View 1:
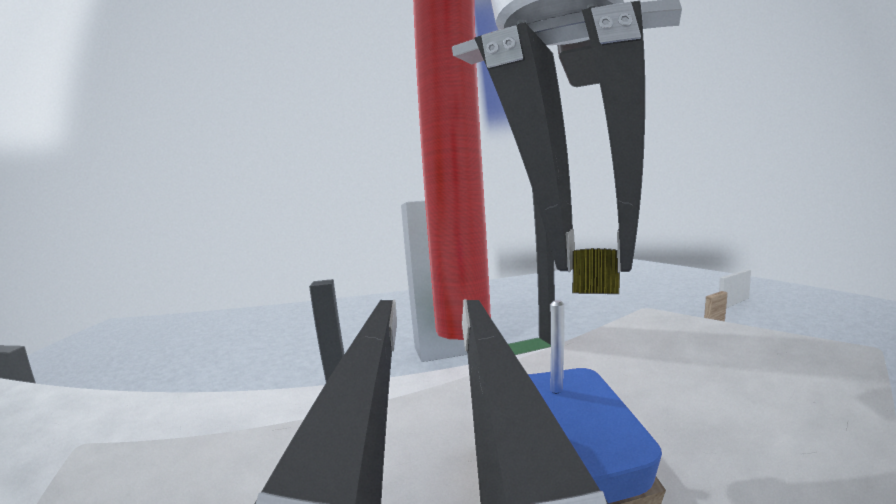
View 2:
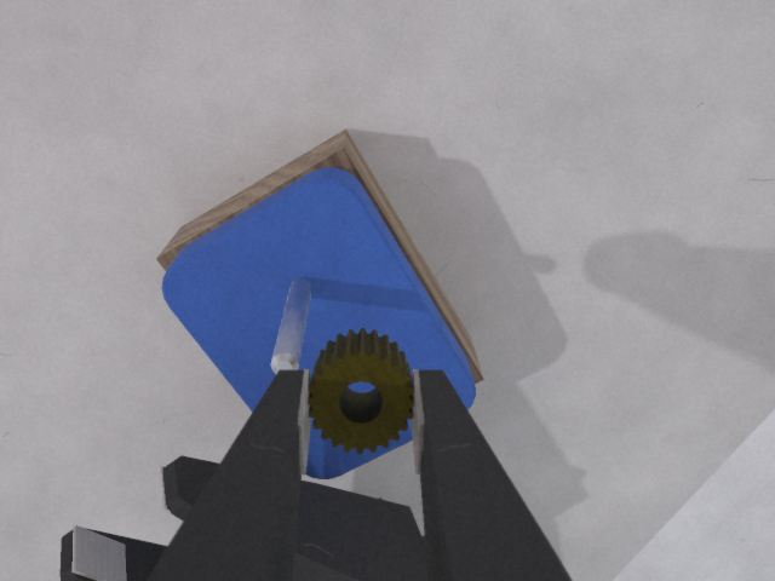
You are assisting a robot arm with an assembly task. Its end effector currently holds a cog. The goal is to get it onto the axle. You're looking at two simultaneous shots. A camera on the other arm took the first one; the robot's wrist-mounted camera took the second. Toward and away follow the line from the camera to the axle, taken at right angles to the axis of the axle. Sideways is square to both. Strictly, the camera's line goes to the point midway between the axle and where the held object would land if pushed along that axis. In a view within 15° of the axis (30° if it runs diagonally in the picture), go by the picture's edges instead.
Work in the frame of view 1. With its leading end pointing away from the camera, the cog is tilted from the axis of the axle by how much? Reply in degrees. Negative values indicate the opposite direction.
-14
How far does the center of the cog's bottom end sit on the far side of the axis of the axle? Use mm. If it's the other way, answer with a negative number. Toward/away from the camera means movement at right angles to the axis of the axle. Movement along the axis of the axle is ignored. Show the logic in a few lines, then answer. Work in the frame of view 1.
View 1: leading end at (595, 293), axle at (557, 301)
View 2: leading end at (361, 374), axle at (284, 368)
Let g be the gap along the axis, d the offset away from view 1's camera, and s the offset to the right in view 1
s ≈ 18.9 mm
In view 1 it looks 2.9 mm out along the axis: 0.97 g + 0.25 d - 0.01 s = 2.9
In view 2 it looks -2.0 mm out along the axis: 0.51 g - 0.78 d - 0.35 s = -2.0
Solving: g = 4.0 mm, d = -3.3 mm
Final answer: -3.3
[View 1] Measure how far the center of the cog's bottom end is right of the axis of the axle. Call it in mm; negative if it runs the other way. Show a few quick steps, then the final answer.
Leading end at (595, 293), axle at (557, 301)
Gap along the axis ≈ 4.1 mm
Pushed straight on, it lands at (595, 302)
Its miss has a component of 38.2 px right
Scale that way ≈ 2.03 px/mm
Offset = 38.2 / 2.03 = 18.8 mm
Final answer: 18.8
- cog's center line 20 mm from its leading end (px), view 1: (596, 251)
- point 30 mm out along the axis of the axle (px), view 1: (555, 240)
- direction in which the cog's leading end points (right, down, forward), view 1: [-0.05, 0.99, -0.09]
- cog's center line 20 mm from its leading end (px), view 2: (361, 402)
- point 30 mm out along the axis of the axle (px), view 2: (268, 442)
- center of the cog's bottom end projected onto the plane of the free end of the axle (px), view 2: (361, 366)
